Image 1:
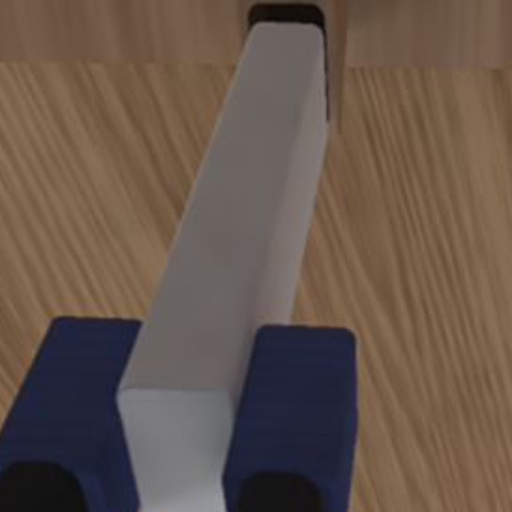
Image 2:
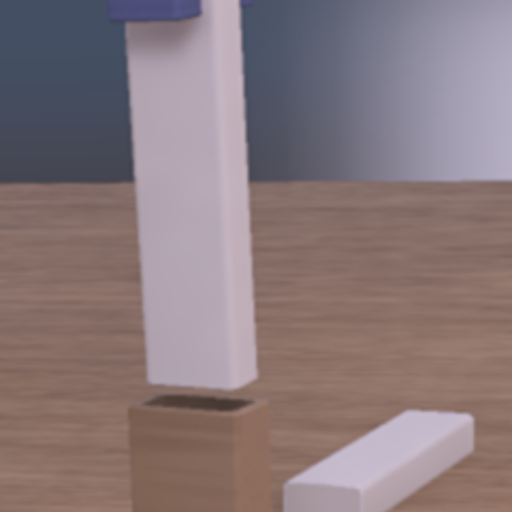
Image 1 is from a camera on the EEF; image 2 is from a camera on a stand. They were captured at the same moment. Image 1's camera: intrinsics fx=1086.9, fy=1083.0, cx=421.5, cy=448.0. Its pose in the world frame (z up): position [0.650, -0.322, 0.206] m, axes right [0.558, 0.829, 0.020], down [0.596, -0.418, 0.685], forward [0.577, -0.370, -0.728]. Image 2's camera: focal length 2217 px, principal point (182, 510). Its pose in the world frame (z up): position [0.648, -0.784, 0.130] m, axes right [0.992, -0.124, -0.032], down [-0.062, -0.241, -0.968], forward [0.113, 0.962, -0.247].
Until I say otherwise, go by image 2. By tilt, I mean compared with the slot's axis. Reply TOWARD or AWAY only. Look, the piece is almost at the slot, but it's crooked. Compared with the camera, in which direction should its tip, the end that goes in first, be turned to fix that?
TOWARD
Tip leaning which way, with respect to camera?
Away from the camera.
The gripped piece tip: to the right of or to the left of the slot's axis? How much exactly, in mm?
Right, 0.8 mm
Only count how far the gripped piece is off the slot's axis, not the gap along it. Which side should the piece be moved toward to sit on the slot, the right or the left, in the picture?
left
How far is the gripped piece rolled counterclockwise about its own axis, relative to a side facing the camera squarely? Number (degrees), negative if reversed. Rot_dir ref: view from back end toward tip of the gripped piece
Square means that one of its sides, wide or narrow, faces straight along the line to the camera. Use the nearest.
-28
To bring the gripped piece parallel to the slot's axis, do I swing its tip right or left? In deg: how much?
Left, 1 degree
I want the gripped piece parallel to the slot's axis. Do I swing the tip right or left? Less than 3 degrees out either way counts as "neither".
neither
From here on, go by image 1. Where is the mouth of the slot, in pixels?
(289, 69)
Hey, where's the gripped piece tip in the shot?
(290, 86)
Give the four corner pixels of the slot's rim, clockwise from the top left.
(246, 2), (324, 3), (329, 131), (257, 130)
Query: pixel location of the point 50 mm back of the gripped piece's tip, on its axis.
(237, 275)
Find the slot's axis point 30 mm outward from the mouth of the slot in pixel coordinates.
(274, 166)
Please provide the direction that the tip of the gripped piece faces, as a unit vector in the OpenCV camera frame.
[0.03, -0.69, 0.73]
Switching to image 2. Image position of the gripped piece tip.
(202, 381)
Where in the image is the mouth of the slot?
(198, 402)
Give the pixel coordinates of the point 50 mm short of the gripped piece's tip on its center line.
(187, 114)
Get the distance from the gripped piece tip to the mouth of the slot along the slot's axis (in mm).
4.2 mm
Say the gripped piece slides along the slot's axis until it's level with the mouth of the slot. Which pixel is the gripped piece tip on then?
(203, 402)
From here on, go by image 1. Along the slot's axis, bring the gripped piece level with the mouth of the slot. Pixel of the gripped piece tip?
(292, 74)
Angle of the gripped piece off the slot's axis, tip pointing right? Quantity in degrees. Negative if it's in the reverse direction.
3
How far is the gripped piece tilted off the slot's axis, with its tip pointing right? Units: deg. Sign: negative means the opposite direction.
3
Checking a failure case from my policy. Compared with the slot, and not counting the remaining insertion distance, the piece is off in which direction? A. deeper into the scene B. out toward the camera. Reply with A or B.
A
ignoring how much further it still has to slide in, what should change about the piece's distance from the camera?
make it closer
